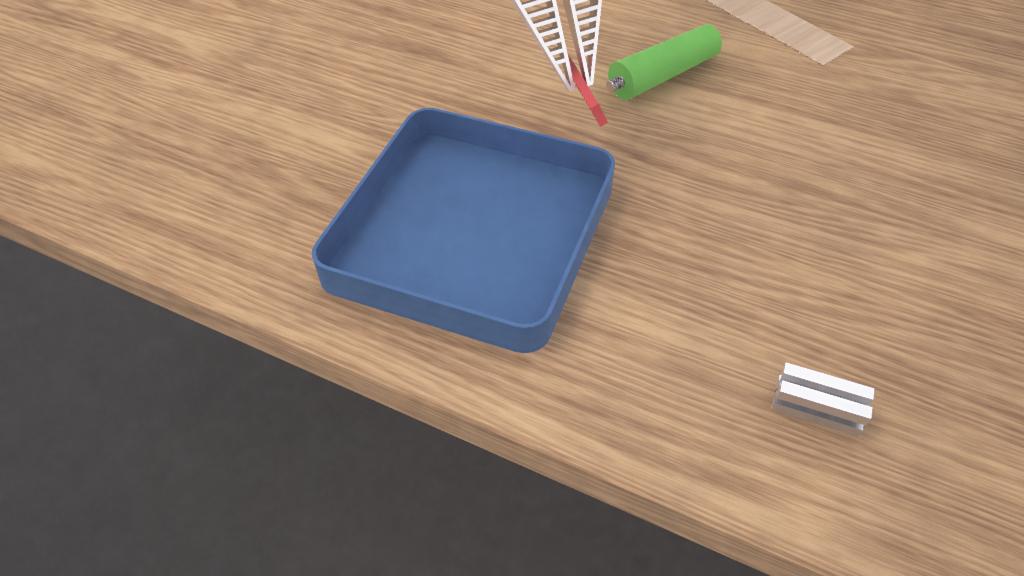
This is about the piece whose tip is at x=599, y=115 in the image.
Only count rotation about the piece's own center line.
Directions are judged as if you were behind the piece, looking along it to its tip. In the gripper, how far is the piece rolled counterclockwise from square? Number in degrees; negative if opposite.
-15.6

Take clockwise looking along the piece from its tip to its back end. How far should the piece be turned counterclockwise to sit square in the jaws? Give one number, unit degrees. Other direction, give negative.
-15.6
